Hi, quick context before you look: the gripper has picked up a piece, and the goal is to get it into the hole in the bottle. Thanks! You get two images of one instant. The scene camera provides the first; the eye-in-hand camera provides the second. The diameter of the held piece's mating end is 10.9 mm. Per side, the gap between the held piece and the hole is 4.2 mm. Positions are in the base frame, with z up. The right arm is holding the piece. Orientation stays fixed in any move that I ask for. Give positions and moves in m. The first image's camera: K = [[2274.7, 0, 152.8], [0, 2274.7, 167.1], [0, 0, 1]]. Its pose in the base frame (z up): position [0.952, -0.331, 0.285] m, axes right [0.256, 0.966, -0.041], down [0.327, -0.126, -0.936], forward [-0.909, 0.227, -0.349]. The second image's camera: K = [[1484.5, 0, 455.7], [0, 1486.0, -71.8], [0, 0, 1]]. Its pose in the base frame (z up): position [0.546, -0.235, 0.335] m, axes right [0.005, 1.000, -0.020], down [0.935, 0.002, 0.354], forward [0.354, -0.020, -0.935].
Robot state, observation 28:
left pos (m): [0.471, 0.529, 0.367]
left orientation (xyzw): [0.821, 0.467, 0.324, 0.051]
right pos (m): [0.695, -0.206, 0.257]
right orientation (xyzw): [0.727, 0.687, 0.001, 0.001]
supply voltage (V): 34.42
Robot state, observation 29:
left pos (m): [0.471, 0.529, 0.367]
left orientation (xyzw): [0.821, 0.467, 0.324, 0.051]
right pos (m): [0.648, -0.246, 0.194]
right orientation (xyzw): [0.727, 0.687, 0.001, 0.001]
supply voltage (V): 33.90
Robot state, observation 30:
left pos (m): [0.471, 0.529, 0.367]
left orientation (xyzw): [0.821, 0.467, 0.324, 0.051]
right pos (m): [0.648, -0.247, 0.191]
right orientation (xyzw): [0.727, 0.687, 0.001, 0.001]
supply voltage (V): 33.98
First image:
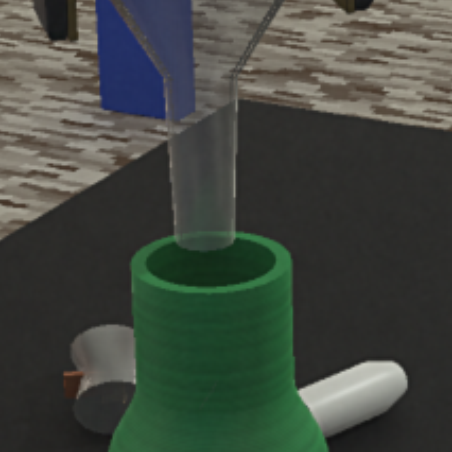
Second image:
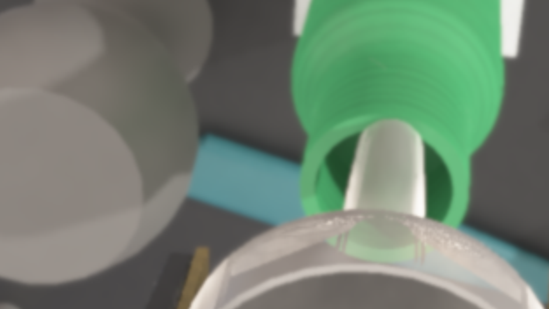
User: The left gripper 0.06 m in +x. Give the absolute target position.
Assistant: [0.531, 0.529, 0.367]

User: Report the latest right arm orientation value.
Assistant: [0.727, 0.687, 0.001, 0.001]
